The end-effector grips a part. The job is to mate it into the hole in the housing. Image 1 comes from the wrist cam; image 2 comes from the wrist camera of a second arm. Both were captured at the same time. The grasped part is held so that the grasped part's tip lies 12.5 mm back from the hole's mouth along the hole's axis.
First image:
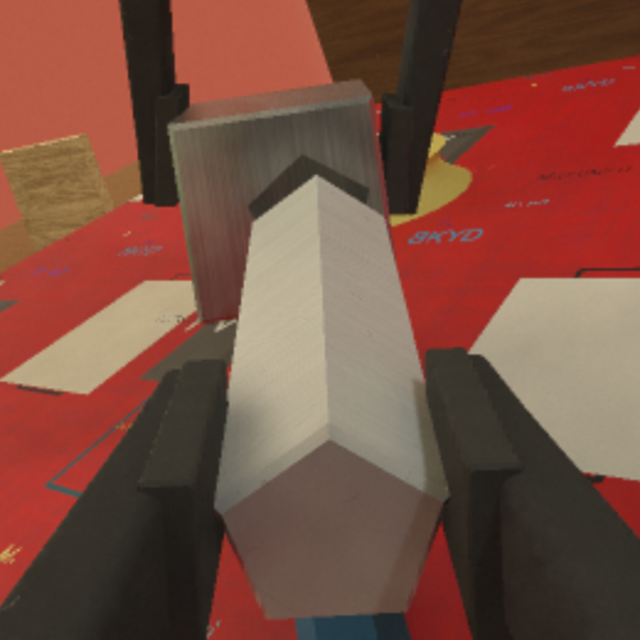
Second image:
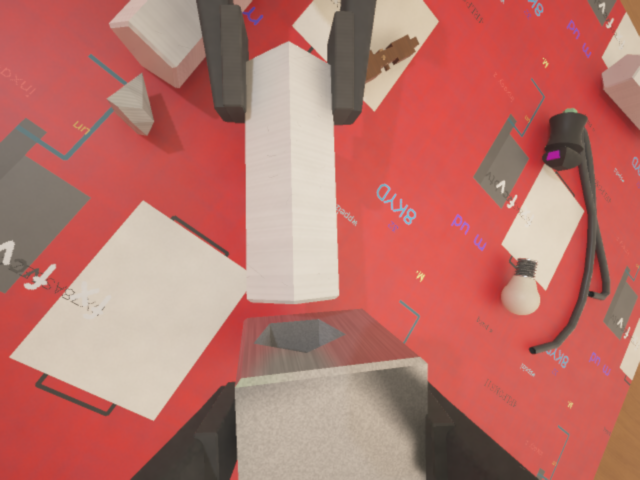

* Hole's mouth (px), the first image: (311, 217)
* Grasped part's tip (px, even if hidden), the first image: (319, 237)
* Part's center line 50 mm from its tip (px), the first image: (325, 360)
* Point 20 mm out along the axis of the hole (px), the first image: (312, 240)
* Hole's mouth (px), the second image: (299, 333)
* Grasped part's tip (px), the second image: (293, 299)
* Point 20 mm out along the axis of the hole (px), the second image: (297, 279)
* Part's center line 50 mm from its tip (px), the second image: (290, 167)
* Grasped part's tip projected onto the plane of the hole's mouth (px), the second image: (294, 332)
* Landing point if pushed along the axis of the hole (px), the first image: (318, 222)

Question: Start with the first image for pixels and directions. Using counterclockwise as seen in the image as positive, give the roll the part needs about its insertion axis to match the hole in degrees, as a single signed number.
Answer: 6

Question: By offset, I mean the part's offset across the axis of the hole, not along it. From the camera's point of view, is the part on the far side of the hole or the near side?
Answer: The far side

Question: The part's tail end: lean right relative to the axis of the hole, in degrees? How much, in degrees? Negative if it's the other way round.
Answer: -1

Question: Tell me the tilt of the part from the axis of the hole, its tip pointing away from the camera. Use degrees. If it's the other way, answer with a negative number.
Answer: -9

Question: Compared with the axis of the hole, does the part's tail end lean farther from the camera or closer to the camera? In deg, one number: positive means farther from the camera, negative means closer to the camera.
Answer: +9
